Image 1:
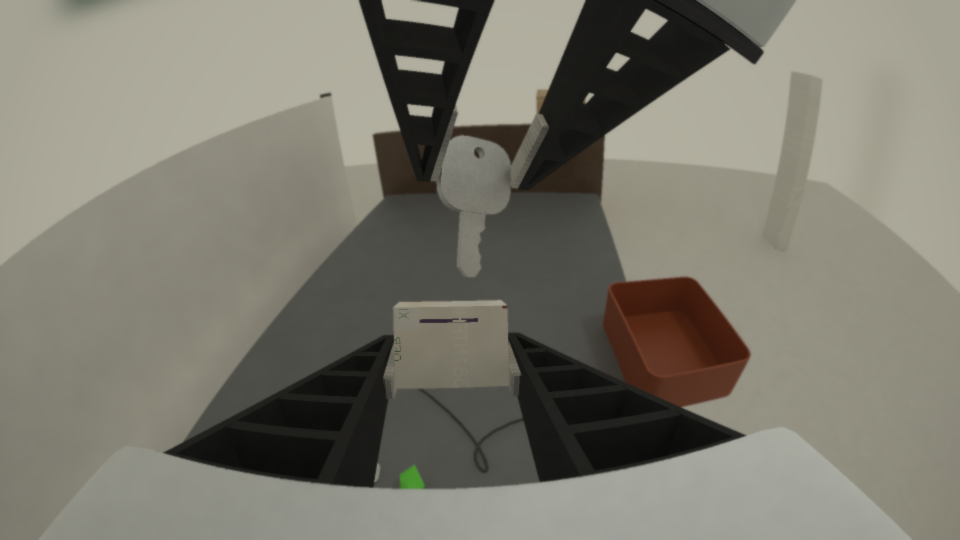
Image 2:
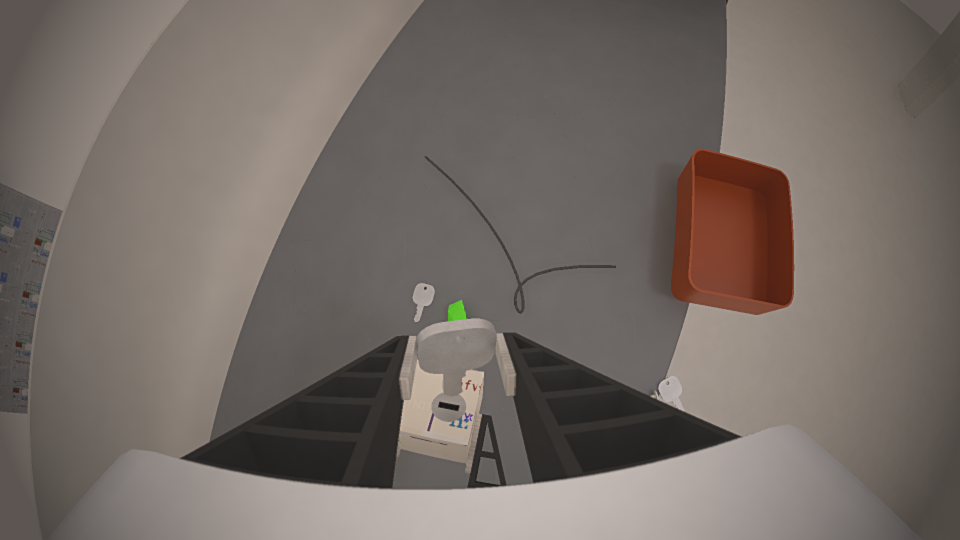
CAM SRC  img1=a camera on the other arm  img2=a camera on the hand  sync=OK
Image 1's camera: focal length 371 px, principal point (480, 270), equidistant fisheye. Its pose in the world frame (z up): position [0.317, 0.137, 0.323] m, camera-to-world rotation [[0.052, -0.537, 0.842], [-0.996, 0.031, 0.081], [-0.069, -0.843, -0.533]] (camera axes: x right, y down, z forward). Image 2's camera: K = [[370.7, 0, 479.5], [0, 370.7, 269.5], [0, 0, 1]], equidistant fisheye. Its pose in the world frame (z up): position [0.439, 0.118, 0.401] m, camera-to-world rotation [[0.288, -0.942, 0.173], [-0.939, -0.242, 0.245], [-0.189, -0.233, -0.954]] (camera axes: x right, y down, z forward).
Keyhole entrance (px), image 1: (465, 301)
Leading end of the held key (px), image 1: (469, 276)
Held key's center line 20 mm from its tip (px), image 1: (473, 214)
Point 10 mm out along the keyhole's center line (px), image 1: (464, 269)
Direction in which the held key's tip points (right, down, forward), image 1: [-0.05, 1.00, -0.04]
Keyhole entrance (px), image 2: (448, 406)
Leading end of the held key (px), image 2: (453, 393)
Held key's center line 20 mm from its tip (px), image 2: (455, 368)
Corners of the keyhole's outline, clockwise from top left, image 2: (439, 401), (459, 405), (458, 411), (437, 407)
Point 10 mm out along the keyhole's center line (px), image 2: (447, 394)
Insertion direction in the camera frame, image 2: [-0.03, 0.76, 0.65]
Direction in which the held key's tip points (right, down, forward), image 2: [-0.09, 0.71, 0.70]
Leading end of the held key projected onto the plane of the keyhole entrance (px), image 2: (454, 402)
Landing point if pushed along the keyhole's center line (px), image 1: (470, 301)
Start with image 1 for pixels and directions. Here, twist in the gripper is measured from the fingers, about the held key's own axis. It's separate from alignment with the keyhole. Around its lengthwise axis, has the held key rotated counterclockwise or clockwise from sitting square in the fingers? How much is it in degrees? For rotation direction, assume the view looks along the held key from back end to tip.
9 degrees counterclockwise
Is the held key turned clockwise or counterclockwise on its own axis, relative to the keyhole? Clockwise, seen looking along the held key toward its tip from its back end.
Counterclockwise
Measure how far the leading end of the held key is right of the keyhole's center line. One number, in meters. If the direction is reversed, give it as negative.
+0.002
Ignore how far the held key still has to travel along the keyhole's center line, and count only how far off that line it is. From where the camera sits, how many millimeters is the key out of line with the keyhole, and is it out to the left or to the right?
2 mm, to the right
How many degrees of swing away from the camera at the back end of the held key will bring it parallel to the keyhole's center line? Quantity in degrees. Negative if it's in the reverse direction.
+3
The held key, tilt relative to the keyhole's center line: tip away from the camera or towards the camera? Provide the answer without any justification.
Away
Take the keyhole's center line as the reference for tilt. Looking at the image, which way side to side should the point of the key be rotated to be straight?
Right
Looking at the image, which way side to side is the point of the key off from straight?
Left
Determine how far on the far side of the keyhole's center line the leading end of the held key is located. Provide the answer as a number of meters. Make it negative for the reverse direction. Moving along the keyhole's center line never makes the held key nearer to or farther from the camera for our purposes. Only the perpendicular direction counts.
+0.002
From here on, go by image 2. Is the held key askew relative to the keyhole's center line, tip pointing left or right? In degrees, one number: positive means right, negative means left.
-3
